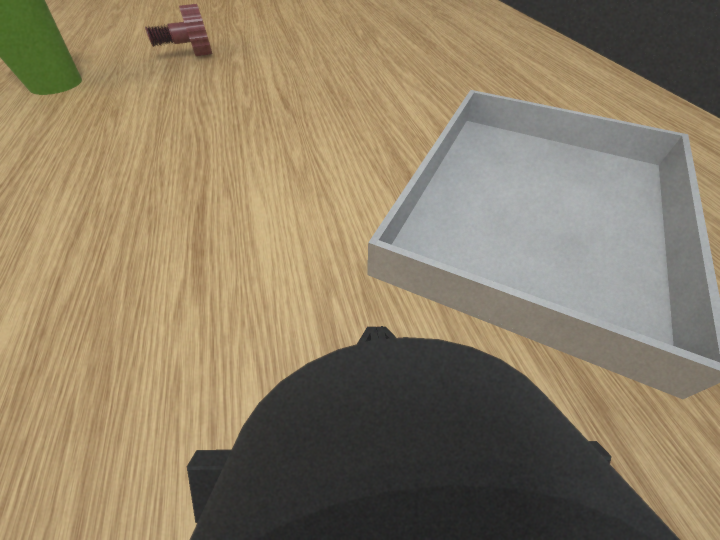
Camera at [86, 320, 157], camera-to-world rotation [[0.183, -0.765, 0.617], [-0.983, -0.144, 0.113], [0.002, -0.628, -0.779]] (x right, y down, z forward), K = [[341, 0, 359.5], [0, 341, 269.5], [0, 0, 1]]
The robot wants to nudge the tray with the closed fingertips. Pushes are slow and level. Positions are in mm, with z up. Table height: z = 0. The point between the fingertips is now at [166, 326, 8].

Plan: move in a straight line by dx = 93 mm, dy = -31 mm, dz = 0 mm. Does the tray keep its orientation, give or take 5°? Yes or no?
No

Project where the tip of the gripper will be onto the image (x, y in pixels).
[446, 215]

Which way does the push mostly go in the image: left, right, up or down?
up

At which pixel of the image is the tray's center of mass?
[540, 205]

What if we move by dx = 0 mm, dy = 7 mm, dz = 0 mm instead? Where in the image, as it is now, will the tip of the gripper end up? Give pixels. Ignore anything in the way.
[362, 332]
